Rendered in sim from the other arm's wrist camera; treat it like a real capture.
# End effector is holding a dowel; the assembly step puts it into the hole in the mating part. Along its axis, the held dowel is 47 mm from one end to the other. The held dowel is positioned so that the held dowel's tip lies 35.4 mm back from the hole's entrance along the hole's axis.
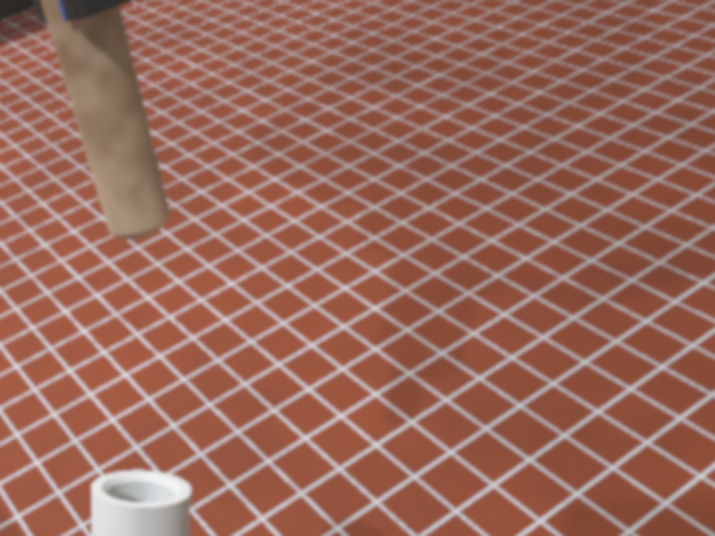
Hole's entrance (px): (140, 487)
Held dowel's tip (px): (141, 230)
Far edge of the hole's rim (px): (141, 475)
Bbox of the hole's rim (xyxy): [107, 475, 174, 500]
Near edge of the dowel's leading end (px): (143, 237)
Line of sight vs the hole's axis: 69°
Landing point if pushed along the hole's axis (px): (136, 490)
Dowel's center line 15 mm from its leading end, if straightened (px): (143, 102)
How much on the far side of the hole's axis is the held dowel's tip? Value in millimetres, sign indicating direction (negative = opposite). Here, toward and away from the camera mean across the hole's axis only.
-1.3
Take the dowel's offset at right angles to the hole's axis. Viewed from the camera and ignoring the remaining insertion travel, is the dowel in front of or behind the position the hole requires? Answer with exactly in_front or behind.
in_front
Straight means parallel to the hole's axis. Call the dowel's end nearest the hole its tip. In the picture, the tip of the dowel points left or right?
right
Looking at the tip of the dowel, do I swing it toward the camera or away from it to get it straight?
Toward
